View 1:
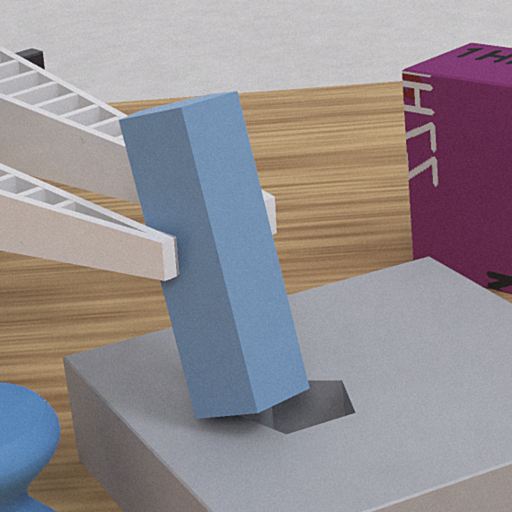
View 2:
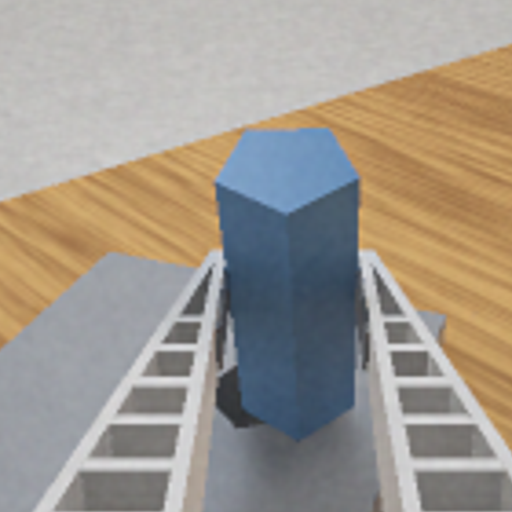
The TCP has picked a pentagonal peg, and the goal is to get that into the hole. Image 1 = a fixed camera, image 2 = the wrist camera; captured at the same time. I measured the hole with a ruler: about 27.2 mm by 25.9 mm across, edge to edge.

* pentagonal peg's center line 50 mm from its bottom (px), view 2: [290, 230]
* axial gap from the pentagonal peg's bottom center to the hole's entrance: 3 mm
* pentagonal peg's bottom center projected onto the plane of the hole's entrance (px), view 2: [298, 405]
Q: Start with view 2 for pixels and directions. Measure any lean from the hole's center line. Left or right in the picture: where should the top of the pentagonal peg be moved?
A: Right
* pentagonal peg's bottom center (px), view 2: [298, 393]
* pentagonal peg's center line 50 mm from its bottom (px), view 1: [194, 176]
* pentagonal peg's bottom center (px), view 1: [250, 399]
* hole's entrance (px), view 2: [260, 392]
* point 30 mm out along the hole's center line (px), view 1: [285, 278]
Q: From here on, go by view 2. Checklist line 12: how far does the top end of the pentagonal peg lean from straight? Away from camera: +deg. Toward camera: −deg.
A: -14°
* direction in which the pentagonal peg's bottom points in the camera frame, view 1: [0.23, 0.95, 0.20]
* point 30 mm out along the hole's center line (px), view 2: [258, 282]
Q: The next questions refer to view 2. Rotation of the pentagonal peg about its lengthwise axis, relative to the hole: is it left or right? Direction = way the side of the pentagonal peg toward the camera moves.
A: right
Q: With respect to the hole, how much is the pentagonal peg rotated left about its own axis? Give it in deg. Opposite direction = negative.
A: -19
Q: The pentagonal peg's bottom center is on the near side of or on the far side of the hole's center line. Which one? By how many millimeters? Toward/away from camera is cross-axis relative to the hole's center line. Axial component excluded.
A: near side, 5 mm
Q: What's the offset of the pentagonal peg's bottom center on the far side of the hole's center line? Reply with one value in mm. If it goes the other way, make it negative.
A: -5
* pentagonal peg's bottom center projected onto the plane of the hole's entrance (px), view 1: [252, 413]
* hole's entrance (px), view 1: [297, 403]
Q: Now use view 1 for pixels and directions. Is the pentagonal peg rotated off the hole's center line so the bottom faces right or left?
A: right
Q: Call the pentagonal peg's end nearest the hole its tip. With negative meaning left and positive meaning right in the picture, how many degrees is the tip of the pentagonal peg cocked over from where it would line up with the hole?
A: 8°
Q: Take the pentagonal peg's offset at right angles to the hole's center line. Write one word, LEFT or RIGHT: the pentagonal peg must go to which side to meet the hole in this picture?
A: RIGHT
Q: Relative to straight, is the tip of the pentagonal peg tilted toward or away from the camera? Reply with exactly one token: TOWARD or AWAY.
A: TOWARD
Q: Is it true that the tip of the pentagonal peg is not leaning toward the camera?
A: No
